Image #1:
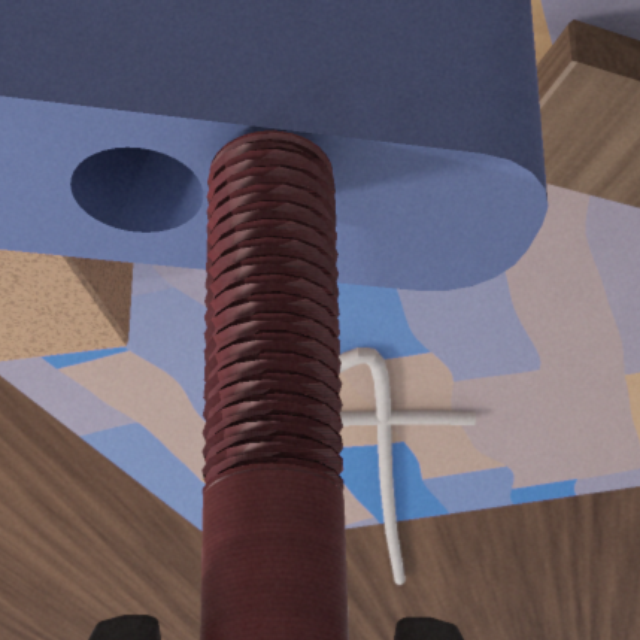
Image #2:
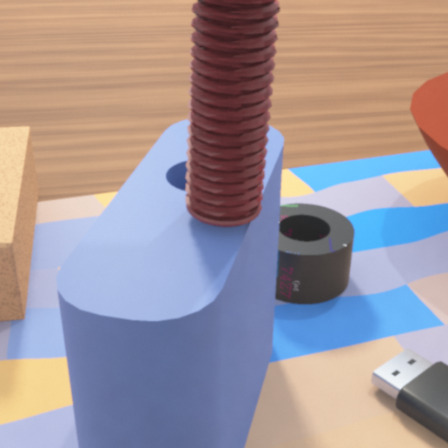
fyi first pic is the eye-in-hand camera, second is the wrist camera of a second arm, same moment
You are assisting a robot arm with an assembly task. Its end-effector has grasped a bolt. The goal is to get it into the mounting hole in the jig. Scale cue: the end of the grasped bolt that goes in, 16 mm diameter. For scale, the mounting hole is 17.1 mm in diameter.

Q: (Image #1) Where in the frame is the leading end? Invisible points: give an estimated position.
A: (271, 173)

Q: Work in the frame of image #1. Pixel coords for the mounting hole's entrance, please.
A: (137, 192)

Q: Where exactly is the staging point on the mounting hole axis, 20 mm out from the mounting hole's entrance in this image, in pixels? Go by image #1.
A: (129, 326)

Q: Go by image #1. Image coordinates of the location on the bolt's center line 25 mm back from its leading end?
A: (272, 344)

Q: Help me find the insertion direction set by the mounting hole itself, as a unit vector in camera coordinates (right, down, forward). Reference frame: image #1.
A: [0.00, -0.94, 0.34]

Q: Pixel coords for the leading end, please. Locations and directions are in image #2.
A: (223, 208)

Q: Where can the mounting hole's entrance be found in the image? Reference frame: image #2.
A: (203, 175)

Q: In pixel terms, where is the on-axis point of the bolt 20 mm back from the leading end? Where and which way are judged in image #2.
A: (228, 118)

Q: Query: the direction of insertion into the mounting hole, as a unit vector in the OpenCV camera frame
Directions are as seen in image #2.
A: [-0.03, 0.84, 0.54]

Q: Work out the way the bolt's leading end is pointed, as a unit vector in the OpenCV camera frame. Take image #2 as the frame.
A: [-0.08, 0.83, 0.55]

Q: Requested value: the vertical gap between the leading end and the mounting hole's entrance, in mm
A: 1.6

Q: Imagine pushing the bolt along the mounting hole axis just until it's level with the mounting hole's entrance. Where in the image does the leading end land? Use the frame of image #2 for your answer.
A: (223, 215)

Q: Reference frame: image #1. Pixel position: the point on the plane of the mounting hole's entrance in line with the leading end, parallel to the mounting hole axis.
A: (271, 162)

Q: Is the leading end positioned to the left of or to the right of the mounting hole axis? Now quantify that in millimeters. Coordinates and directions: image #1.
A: 16.8 mm right

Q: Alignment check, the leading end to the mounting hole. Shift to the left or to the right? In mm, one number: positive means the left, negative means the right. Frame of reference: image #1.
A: +16.8

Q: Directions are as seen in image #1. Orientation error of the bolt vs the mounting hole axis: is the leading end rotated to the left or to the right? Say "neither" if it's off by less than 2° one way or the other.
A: neither

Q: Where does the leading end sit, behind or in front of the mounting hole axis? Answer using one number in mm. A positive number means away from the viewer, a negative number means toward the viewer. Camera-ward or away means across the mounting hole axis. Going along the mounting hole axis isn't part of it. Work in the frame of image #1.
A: -7.6

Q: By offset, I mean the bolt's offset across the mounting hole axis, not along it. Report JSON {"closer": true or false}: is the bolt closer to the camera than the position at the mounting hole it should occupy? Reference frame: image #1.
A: {"closer": true}

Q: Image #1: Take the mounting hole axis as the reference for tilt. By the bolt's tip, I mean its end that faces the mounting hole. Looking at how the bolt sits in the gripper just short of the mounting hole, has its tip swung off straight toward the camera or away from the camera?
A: Its tip has swung 3° away from the camera.
